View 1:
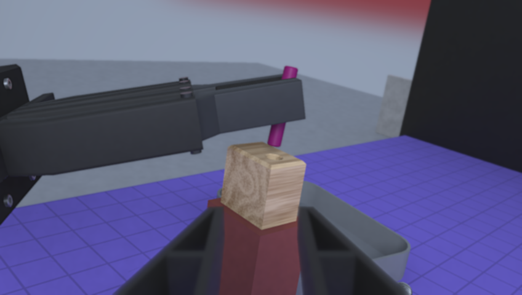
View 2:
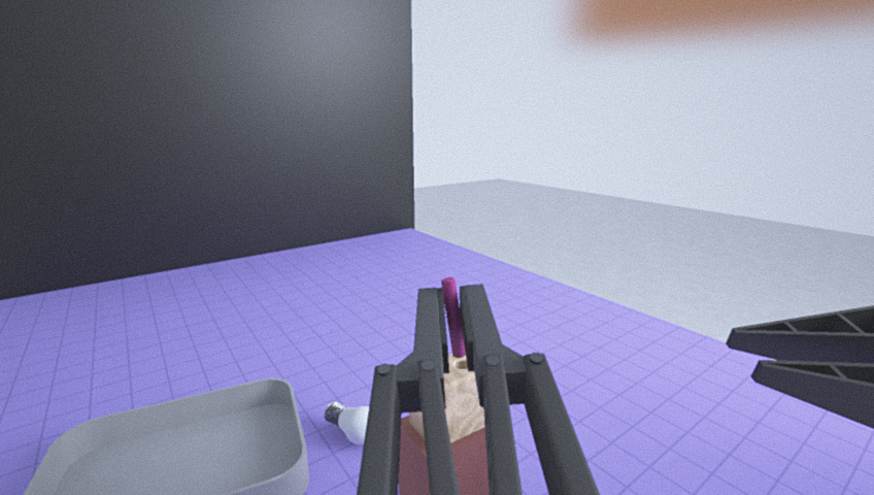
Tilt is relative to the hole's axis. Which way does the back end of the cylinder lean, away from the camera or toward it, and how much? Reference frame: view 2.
Away from the camera, 5 degrees.

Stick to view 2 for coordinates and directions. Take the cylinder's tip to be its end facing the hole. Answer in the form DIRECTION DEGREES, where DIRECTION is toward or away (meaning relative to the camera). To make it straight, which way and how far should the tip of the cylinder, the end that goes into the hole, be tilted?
away 5

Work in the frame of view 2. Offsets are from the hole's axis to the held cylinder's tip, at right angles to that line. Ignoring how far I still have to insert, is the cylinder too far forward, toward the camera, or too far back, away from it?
It's too far forward.

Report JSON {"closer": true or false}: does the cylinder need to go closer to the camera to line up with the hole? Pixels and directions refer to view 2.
{"closer": false}

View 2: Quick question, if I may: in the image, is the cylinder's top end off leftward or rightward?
It is off 9° leftward.

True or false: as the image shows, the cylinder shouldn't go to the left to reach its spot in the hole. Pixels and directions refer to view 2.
True
